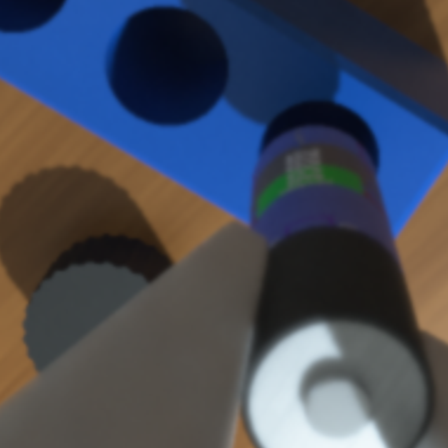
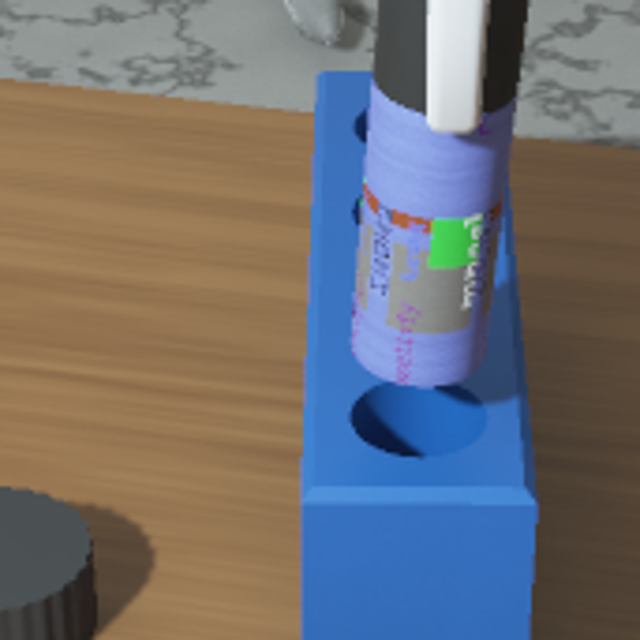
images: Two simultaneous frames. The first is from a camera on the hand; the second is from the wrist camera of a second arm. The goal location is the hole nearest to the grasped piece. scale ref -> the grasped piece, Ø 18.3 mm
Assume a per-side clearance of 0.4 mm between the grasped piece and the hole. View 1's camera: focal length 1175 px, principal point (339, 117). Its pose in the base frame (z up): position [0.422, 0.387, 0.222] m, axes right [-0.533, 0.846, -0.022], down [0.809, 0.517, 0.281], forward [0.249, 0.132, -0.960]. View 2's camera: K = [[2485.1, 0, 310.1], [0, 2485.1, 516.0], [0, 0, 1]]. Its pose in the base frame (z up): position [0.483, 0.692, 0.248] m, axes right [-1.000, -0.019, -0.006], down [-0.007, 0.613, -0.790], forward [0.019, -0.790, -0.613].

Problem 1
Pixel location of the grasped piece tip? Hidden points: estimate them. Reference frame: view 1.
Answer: (314, 185)

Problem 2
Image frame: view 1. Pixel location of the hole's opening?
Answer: (318, 158)

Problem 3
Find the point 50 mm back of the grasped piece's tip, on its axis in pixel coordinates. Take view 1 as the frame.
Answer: (330, 333)

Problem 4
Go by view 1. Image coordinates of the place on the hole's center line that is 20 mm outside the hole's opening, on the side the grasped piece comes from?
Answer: (313, 203)

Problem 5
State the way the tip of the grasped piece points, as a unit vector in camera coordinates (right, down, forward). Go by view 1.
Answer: [-0.05, -0.26, 0.96]

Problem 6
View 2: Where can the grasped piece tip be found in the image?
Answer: (417, 347)

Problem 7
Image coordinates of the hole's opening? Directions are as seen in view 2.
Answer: (418, 416)

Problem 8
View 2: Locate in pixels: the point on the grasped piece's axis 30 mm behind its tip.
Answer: (437, 159)

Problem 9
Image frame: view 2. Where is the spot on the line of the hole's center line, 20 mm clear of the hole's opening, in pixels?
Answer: (421, 294)

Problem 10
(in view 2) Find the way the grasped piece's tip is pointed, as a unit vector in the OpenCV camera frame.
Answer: [-0.05, 0.76, 0.65]

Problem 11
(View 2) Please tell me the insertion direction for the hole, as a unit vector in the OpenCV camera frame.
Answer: [0.01, 0.79, 0.61]

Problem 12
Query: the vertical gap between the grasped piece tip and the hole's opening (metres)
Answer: 0.0115 m

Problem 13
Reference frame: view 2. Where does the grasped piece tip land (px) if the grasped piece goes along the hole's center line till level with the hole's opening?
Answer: (416, 416)

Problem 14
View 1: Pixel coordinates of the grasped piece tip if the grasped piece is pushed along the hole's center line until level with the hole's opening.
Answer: (317, 160)

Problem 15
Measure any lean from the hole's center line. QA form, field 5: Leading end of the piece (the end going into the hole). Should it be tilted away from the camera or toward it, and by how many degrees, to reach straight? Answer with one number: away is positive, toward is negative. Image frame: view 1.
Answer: -2°

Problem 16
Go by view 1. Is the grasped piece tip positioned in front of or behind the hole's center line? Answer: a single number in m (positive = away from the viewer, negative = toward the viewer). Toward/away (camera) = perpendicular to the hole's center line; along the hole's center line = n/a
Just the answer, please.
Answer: 0.0003

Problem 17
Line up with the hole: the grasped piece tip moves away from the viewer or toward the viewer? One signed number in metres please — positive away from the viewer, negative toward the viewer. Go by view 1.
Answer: -0.0003

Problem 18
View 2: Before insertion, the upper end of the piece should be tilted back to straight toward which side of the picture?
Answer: Left
